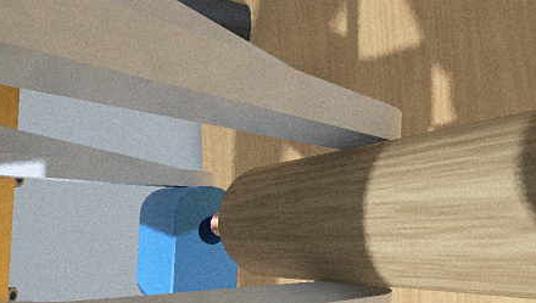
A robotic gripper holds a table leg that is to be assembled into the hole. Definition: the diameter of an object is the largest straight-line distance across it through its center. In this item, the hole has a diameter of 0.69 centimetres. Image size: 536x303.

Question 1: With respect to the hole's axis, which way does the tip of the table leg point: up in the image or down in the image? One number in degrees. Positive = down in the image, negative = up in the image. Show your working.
Tip at (222, 224)
50 mm back along its center line: (373, 215)
If it were straight, that would be at (369, 242)
The difference has a component of 28.0 px up in the image
At about 7.11 px/mm, that's 28.0 / 7.11 = 3.9 mm
Its back end leans asin(3.9 / 50) = 4° that way, so its tip points down in the image
=> 4
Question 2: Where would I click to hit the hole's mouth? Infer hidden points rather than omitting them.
(212, 230)
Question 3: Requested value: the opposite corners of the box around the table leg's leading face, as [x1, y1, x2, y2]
[210, 211, 234, 236]
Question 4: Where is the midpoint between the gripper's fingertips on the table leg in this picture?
(381, 217)
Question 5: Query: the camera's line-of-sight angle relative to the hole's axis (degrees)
22°
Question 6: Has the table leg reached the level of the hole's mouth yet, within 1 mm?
No
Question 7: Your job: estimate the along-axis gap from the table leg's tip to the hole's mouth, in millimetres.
5.5 mm
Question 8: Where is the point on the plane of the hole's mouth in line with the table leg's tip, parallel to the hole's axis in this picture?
(213, 223)
